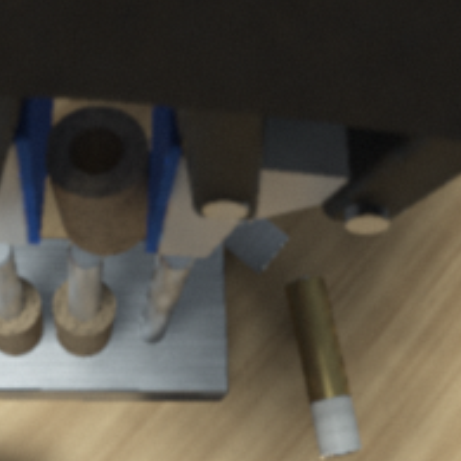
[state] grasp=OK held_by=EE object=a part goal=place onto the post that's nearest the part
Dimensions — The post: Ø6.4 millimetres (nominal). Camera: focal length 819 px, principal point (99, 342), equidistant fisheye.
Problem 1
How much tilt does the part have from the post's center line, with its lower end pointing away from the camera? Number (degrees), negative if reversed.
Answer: 0.0
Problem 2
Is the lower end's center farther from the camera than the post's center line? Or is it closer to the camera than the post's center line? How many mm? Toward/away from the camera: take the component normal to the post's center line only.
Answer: 2.3 mm closer
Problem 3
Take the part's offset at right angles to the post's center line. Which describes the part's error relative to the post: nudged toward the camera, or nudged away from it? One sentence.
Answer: It's nudged toward the camera.
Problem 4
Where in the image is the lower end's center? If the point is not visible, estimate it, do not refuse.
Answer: (106, 214)
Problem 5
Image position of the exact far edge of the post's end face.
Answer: (86, 236)
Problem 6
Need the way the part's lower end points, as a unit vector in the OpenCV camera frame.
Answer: [0.07, 0.25, 0.96]
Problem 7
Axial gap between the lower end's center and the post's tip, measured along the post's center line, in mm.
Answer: 21.2 mm
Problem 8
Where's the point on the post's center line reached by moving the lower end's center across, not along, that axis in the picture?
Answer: (87, 199)
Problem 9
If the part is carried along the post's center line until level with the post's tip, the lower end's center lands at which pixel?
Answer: (102, 264)
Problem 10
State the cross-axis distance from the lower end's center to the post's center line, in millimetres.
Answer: 3.7
